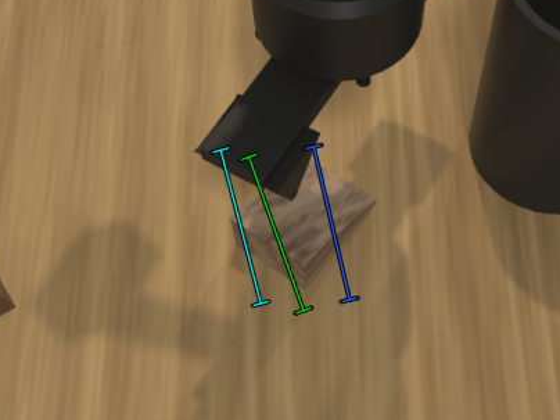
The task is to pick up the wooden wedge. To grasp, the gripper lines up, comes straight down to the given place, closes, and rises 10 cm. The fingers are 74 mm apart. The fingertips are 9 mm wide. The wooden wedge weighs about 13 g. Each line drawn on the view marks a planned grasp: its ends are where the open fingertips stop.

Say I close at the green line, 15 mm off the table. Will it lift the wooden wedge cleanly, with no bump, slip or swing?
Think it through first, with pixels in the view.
Open fingertips: (248, 157) and (303, 310)
Way in: clear.
The fingers overlap it by 5 mm from their tips.
They meet a corner or a slope.
That's too steep for friction to hold.
Answer: No.
